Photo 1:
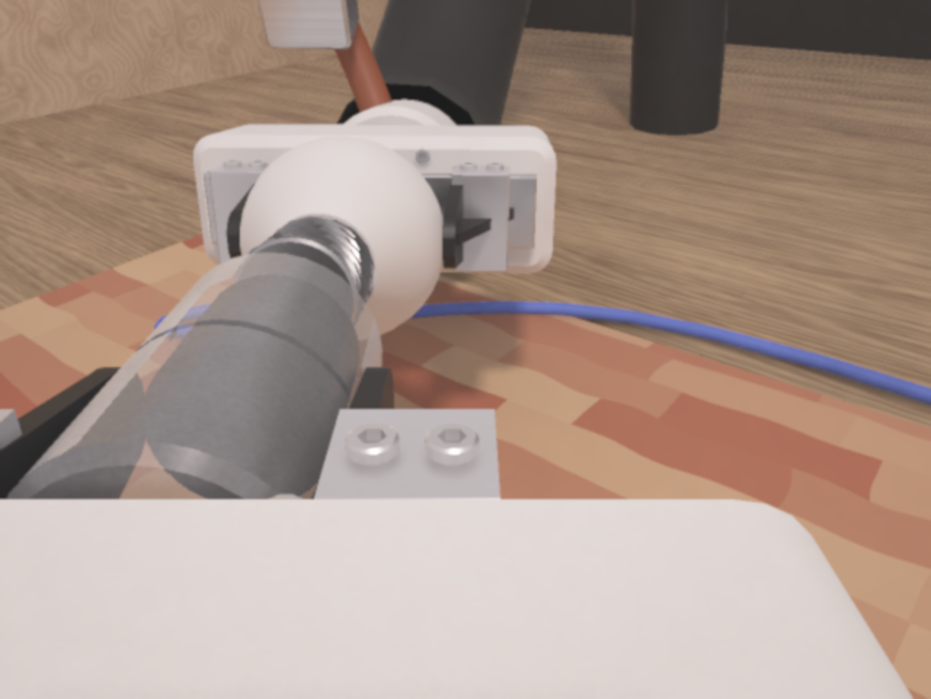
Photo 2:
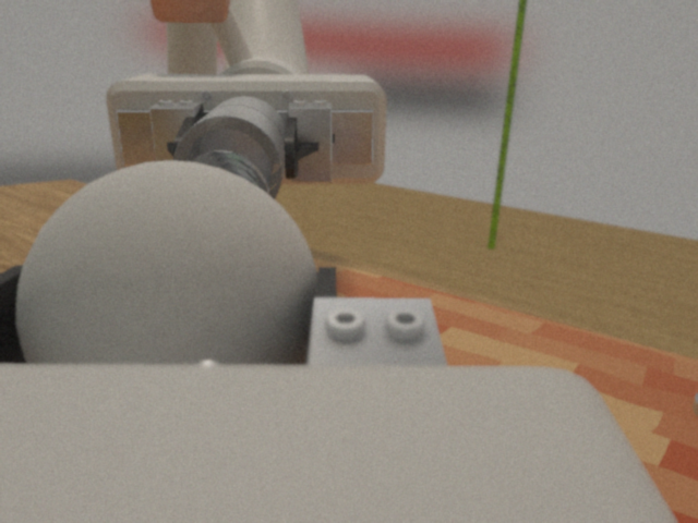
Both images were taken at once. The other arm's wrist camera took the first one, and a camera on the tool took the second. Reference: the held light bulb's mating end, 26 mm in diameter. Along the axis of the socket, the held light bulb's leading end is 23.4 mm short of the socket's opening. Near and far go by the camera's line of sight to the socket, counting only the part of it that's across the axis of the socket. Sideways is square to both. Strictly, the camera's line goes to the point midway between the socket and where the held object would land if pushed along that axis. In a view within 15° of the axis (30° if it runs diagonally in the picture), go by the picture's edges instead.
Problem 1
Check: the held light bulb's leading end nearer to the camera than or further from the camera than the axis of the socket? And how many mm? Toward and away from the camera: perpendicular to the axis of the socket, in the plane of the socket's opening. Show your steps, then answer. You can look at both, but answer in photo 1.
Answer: Photo 1: leading end at x=295, y=300, socket at x=280, y=348
Photo 2: leading end at x=225, y=192, socket at x=228, y=171
Let g be the gap along the axis, d the offset away from photo 1's camera, and s the offset to the right in photo 1
s ≈ -1.7 mm
In photo 1 it looks 10.0 mm out along the axis: 0.49 g - 0.87 d - 0.01 s = 10.0
In photo 2 it looks 5.6 mm out along the axis: 0.27 g + 0.44 d + 0.86 s = 5.6
Solving: g = 23.4 mm, d = 1.7 mm
So: further, 1.7 mm

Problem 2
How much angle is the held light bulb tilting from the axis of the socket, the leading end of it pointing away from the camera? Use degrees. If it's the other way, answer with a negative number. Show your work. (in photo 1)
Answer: Leading end at x=295, y=300
50 mm back along its center line: x=339, y=247
If it were straight, that would be at x=334, y=226
The difference has a component of 15.4 px further from the camera
At about 3.6 px/mm, that's 15.4 / 3.6 = 4.3 mm
Its tail end leans asin(4.3 / 50) = 5° that way, so its leading end points nearer to the camera
So: -5

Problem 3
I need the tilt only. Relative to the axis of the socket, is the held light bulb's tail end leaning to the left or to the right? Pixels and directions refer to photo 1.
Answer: right
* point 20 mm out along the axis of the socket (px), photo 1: x=303, y=303
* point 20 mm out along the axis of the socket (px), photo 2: x=218, y=187
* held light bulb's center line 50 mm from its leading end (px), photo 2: x=188, y=281
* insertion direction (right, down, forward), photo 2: [-0.06, -0.38, 0.92]
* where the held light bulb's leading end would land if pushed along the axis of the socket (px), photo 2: x=235, y=173
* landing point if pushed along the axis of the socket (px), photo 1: x=267, y=352
